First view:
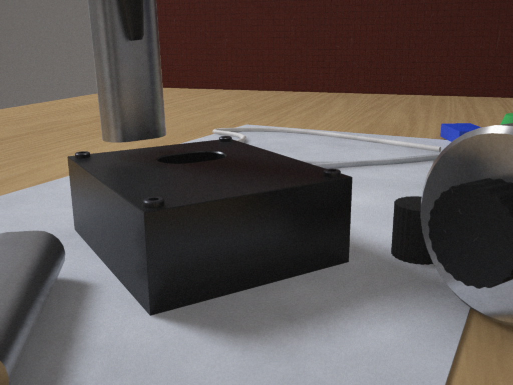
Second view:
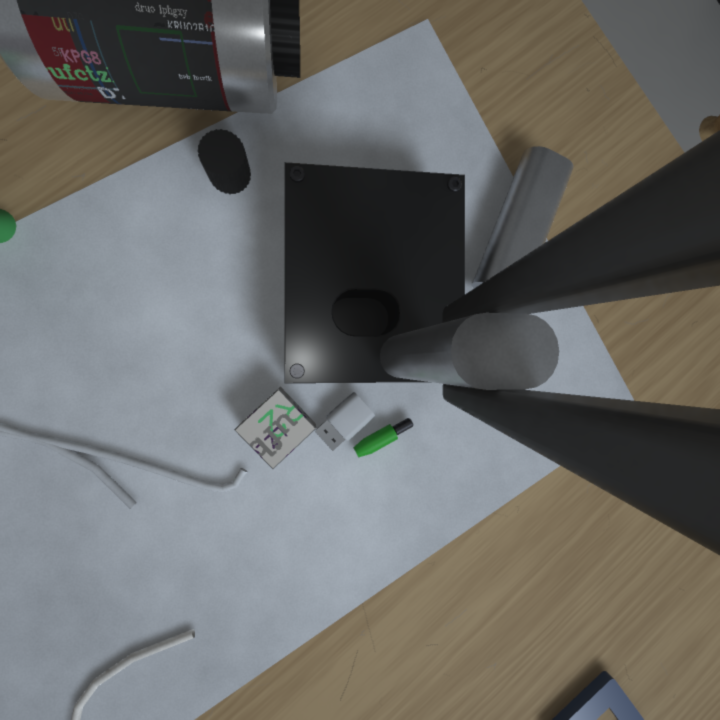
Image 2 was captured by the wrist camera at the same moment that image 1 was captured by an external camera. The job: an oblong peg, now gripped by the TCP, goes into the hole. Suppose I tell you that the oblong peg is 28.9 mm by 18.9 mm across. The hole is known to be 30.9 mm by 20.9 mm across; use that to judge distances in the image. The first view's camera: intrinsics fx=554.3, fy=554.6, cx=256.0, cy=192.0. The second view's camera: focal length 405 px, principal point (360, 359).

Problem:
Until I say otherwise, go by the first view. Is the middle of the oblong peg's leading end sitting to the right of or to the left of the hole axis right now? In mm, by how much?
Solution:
Left, 24.9 mm
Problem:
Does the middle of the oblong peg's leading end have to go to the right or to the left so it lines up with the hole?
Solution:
Right
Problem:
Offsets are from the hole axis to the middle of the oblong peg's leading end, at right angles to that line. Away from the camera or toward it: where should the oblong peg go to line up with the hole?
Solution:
Toward it
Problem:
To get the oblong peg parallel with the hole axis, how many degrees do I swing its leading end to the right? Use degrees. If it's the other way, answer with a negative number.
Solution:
-1
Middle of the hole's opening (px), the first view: (191, 156)
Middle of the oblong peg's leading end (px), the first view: (134, 136)
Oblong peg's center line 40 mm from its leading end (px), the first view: (126, 45)
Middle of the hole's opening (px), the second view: (366, 312)
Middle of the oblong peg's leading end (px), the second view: (411, 356)
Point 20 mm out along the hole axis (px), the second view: (374, 306)
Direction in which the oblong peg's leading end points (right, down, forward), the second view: [-0.17, 0.01, 0.99]
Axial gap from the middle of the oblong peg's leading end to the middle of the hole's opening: 7.8 mm
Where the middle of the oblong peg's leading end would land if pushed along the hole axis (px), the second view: (407, 356)
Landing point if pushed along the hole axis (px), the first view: (135, 153)
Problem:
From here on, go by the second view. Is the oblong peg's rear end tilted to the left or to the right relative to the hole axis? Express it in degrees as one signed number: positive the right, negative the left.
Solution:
1
